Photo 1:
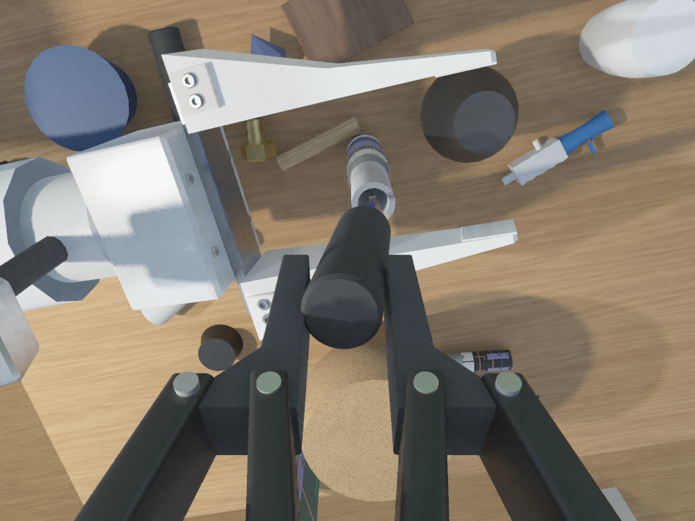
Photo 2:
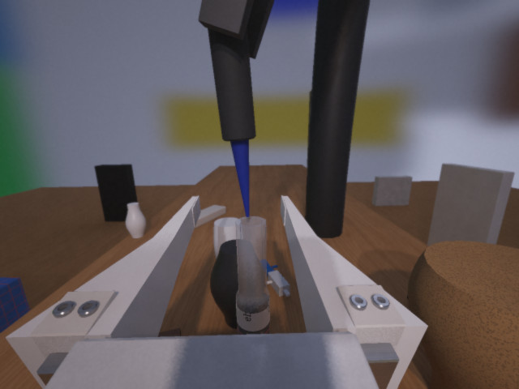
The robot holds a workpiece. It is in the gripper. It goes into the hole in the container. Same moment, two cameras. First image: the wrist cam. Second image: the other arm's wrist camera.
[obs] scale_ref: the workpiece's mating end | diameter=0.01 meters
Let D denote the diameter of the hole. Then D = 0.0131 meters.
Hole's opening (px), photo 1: (373, 203)
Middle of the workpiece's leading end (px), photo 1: (371, 202)
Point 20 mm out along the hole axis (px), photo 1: (375, 217)
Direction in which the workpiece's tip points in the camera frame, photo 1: [0.10, -0.32, 0.94]
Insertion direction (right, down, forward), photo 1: [0.00, -0.36, 0.93]
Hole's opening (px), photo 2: (250, 221)
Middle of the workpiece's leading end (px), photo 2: (247, 216)
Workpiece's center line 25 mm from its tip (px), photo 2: (243, 175)
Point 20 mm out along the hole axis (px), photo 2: (249, 188)
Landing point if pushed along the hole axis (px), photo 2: (247, 221)
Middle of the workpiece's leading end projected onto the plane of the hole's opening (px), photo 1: (371, 199)
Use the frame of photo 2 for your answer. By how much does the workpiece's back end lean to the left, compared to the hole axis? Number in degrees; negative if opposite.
4
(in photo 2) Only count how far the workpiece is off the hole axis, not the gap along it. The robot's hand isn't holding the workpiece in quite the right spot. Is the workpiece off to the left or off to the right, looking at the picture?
It's off to the left.
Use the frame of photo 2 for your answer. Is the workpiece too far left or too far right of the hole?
left
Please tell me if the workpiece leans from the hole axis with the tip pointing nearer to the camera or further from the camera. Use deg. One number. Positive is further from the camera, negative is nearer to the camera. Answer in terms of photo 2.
5
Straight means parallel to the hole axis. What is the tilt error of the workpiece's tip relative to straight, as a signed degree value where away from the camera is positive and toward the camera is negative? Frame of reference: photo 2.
+5°
